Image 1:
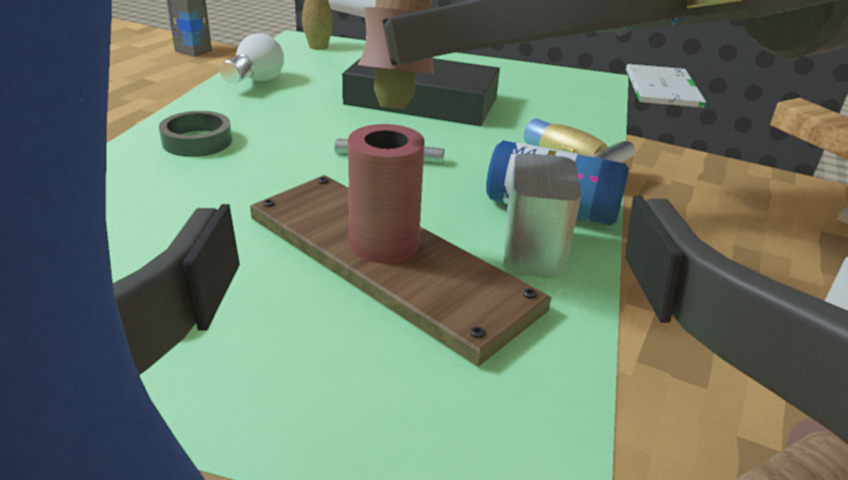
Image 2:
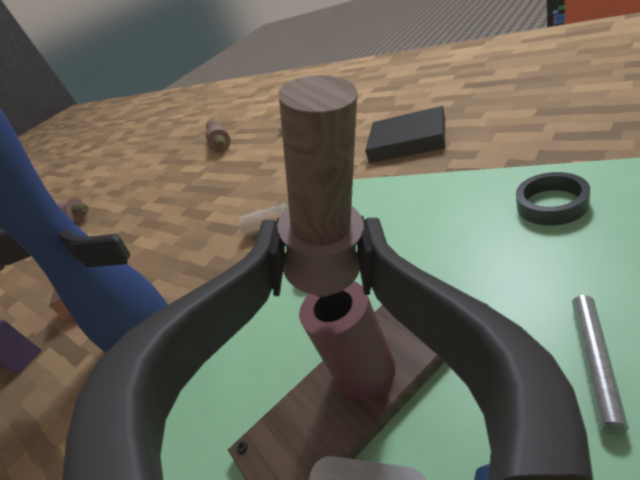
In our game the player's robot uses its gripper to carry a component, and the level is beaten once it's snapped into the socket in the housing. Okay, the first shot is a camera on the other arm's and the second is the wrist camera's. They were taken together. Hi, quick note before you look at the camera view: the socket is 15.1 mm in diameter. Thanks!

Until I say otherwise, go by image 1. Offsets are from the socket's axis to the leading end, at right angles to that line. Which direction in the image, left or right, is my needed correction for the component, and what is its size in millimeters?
Left, 2 mm

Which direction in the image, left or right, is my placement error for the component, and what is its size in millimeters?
Right, 2 mm

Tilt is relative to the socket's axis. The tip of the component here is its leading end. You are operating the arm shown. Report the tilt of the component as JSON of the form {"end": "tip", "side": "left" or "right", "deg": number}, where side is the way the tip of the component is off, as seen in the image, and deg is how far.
{"end": "tip", "side": "left", "deg": 5}

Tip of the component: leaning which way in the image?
Left

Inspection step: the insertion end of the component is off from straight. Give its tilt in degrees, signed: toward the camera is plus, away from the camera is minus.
19°

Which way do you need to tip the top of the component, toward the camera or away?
toward
